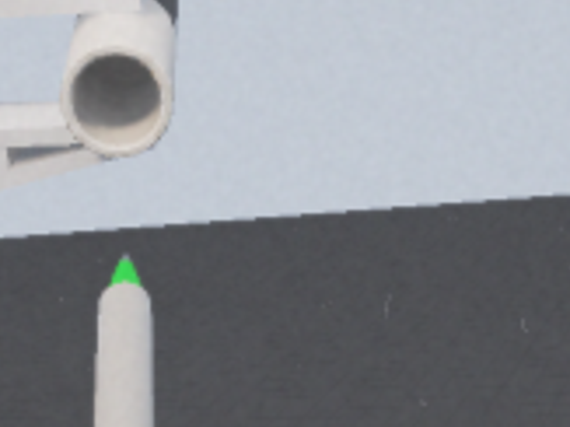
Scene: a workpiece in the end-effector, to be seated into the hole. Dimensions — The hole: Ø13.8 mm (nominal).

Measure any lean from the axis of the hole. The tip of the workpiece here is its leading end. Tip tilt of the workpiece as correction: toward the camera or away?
As correction, the tip should be tilted 2° toward the camera.
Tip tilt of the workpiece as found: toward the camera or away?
As found, the tip is tilted 2° away from the camera.
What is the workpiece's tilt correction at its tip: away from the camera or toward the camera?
The tip needs 2° toward the camera.
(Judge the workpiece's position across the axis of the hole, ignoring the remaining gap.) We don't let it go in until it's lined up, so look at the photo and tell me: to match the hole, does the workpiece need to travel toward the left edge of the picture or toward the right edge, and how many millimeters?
Toward the left edge, 4.0 mm
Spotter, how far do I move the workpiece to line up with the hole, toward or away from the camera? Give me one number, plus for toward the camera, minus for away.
+20.1 mm
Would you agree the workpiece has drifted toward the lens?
No
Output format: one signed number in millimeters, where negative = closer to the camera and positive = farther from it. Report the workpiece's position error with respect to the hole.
20.1
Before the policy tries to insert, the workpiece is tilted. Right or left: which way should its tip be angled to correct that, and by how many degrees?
Right, 2 degrees
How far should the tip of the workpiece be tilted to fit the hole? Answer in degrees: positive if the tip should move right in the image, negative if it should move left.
+2°
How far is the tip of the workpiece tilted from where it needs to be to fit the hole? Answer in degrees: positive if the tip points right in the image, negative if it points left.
-2°
